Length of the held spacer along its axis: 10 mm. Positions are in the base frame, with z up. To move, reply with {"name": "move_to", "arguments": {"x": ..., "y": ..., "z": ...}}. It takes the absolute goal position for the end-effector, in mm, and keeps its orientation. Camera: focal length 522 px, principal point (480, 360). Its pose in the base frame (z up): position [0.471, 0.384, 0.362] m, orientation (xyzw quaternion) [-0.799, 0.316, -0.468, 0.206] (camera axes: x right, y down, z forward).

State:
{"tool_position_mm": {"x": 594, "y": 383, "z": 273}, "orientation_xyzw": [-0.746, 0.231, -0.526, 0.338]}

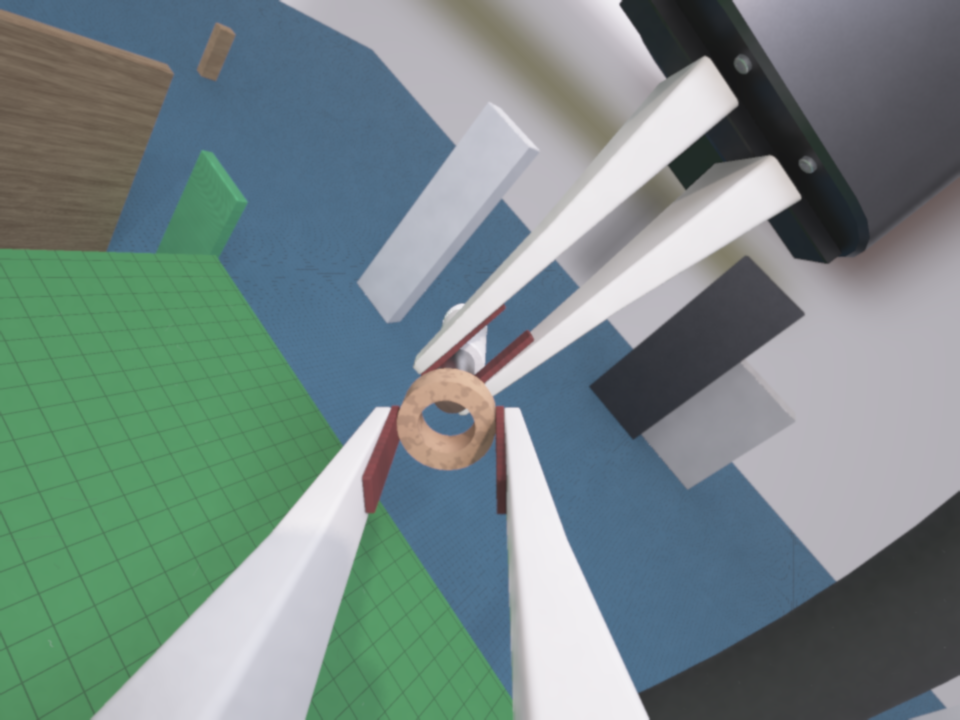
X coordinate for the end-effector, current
594
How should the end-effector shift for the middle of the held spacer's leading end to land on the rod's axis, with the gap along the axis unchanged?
{"name": "move_to", "arguments": {"x": 594, "y": 383, "z": 273}}
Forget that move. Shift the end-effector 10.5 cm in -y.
{"name": "move_to", "arguments": {"x": 594, "y": 278, "z": 273}}
